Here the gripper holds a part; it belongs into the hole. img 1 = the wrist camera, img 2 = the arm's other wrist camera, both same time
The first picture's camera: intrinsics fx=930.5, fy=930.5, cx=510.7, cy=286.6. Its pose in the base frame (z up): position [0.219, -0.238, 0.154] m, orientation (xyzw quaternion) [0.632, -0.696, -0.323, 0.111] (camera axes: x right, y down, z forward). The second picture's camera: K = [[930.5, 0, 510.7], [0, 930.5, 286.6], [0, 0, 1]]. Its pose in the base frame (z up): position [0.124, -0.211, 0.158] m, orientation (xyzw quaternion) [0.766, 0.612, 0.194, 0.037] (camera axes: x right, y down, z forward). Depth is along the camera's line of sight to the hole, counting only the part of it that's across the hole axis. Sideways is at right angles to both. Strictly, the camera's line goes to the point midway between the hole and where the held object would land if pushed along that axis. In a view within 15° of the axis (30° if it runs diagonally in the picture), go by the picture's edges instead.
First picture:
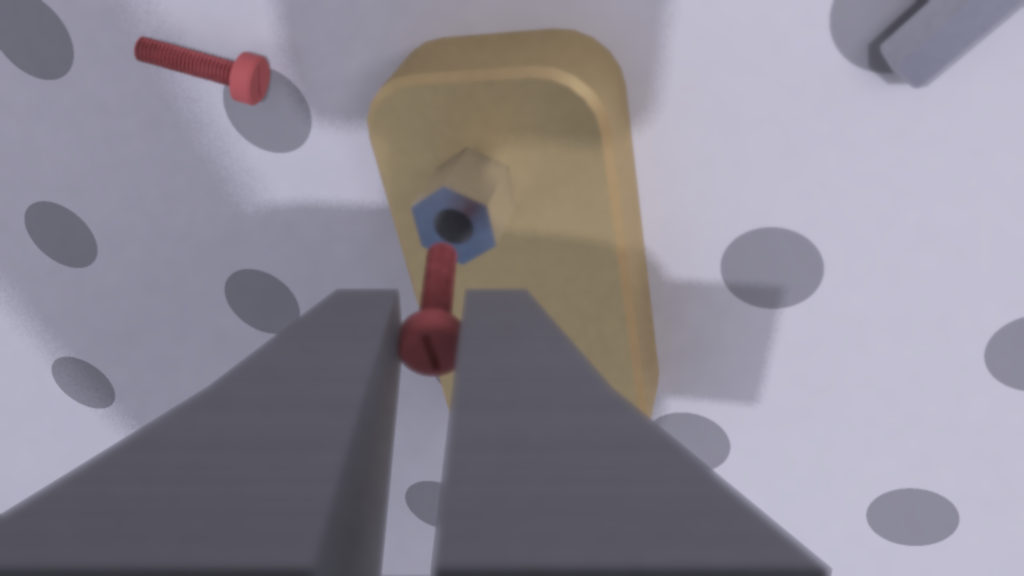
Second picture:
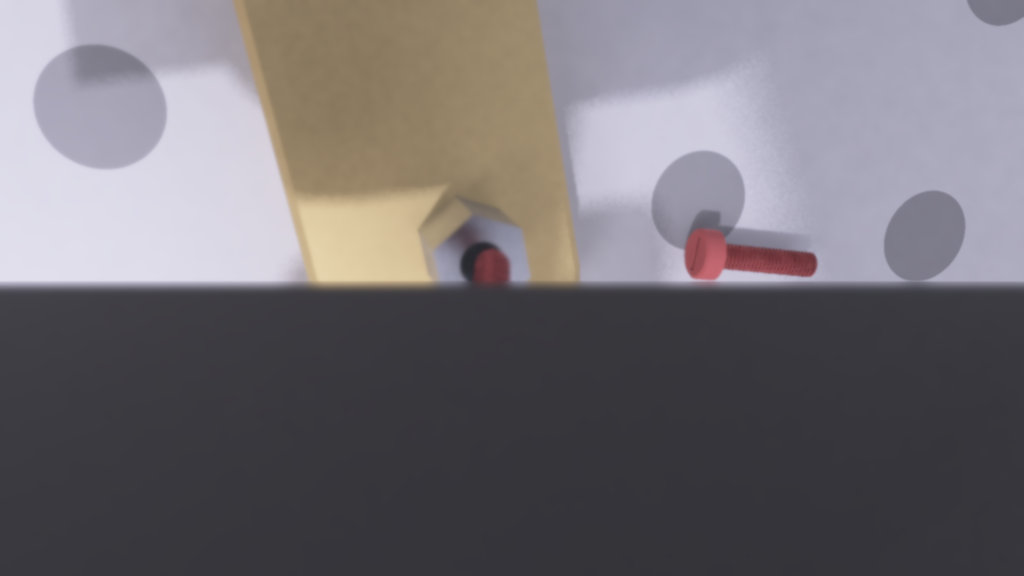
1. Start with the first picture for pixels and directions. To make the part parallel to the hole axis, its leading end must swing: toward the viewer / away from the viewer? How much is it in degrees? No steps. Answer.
toward, 9°

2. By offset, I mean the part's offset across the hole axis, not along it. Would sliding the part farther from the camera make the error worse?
Yes

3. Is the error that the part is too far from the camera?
Yes

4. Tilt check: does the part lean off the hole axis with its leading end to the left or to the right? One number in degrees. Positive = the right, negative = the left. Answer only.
-12

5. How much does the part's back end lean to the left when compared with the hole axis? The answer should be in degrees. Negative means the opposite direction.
-12
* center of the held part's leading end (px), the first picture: (442, 254)
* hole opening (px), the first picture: (453, 226)
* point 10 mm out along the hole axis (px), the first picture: (429, 270)
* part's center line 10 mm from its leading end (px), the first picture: (436, 300)
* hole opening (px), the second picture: (482, 264)
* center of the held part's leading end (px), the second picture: (493, 265)
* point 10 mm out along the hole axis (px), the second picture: (503, 290)
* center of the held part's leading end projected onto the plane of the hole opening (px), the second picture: (483, 254)
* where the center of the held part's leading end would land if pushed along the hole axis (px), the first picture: (453, 234)
